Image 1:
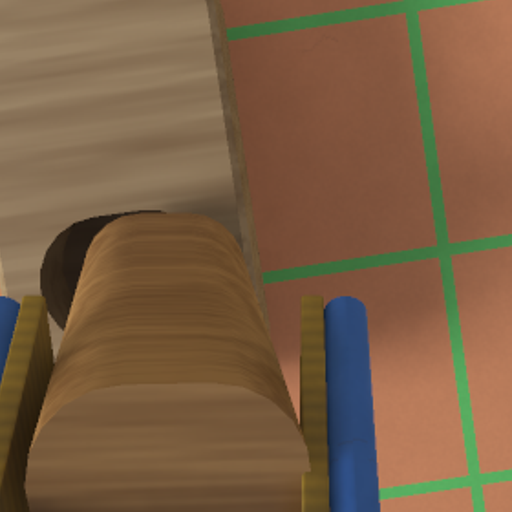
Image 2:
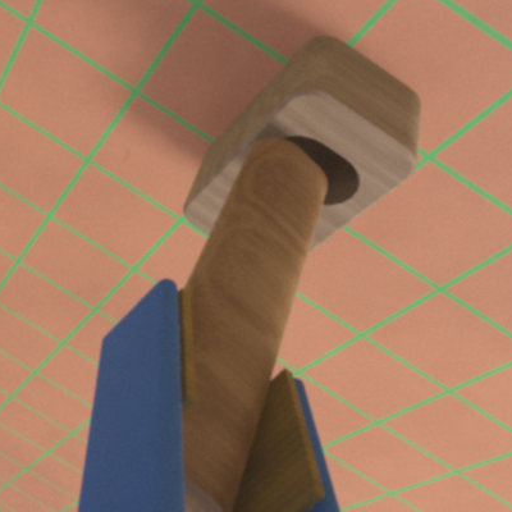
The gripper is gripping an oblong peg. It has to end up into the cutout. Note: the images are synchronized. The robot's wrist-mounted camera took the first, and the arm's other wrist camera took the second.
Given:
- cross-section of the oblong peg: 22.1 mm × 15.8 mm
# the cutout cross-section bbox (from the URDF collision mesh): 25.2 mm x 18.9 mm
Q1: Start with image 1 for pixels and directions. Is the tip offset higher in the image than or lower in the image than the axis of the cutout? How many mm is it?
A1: higher, 2.0 mm
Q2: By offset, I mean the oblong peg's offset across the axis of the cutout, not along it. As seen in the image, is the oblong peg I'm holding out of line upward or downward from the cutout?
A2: upward
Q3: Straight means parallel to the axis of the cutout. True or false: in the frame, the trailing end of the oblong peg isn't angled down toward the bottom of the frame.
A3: False
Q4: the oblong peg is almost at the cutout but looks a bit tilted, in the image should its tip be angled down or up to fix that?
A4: its tip should be angled down.
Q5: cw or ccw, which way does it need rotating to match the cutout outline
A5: ccw
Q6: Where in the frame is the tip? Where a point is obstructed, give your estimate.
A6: [164, 269]
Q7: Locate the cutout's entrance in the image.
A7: [127, 279]
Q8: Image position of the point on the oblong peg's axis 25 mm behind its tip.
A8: [165, 307]
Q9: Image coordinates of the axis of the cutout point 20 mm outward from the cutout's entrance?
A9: [109, 301]
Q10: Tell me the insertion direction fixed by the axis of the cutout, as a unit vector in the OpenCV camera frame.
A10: [0.00, -0.18, 0.98]
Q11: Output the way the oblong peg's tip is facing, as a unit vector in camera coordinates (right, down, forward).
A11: [-0.09, -0.23, 0.97]
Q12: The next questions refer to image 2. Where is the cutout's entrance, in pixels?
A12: [311, 171]
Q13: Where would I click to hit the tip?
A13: [286, 172]
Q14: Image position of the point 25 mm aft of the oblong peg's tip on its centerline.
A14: [262, 235]
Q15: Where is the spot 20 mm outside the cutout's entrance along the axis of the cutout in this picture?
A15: [297, 226]
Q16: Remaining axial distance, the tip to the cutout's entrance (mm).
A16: 4.4 mm
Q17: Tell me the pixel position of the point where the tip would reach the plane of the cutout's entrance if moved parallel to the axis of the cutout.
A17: [289, 161]
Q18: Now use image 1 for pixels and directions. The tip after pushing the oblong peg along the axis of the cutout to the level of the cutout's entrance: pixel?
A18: [167, 265]
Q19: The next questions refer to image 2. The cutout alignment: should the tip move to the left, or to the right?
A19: right
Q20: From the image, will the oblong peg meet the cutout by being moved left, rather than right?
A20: No
